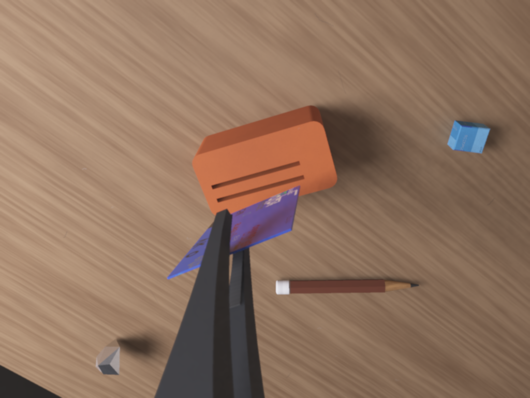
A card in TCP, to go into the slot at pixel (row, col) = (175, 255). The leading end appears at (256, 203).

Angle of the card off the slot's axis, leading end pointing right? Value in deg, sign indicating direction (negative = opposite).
6
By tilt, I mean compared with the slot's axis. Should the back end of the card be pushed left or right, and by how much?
Right, 6°
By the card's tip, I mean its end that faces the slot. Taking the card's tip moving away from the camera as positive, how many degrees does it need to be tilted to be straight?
-12°
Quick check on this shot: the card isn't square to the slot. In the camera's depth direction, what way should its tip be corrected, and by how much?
Toward the camera, 12°
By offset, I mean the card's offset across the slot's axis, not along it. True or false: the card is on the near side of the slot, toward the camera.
False
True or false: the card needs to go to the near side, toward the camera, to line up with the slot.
True
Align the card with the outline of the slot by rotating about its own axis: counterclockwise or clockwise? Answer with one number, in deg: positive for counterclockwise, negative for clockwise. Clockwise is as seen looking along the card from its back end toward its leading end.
-7
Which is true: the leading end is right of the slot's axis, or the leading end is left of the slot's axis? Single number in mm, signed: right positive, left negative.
3.3
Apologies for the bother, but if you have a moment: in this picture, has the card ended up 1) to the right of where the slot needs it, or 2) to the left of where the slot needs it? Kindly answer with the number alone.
1
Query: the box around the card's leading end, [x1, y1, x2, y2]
[216, 186, 298, 220]
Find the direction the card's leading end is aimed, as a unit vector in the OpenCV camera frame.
[0.11, -0.22, 0.97]
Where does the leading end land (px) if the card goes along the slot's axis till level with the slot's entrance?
(258, 189)
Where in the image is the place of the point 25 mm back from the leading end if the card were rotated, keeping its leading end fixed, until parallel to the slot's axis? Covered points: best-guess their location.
(253, 225)
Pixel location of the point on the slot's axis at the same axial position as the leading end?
(252, 189)
